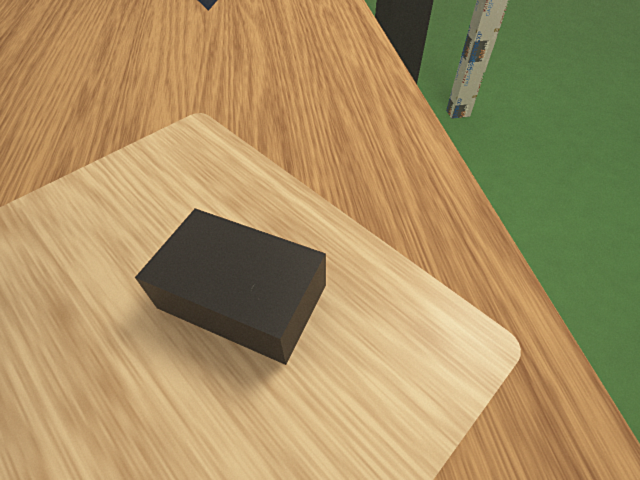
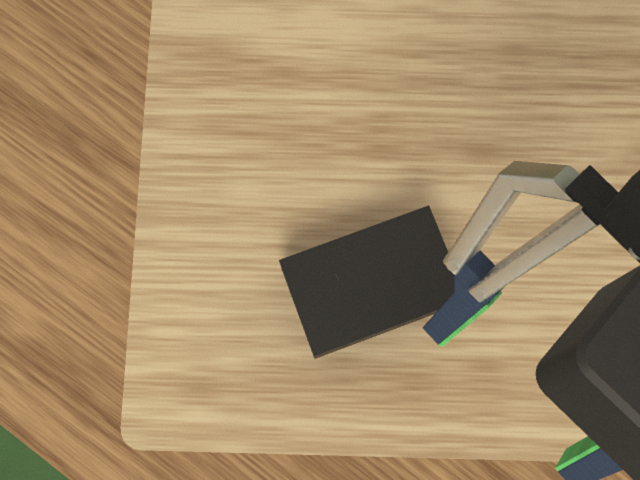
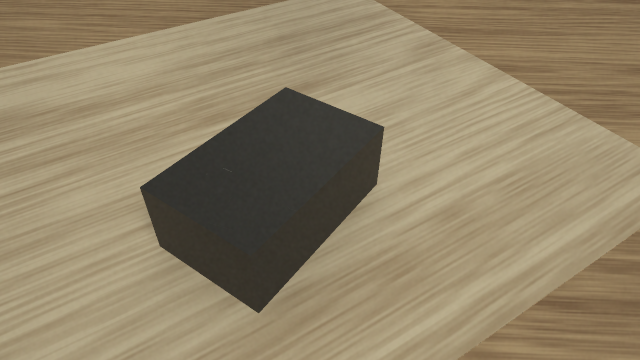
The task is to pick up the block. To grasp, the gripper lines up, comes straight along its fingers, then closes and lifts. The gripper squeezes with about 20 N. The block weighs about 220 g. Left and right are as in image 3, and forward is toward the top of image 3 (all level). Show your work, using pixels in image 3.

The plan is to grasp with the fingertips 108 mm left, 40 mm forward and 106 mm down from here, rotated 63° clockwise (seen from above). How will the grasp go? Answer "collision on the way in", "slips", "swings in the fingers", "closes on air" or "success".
Open fingertips: [194, 55] and [203, 137]
Their height above the table: 67 mm
Way in: clear.
Between the pads: nothing. They close 31 mm short of it.
Answer: closes on air
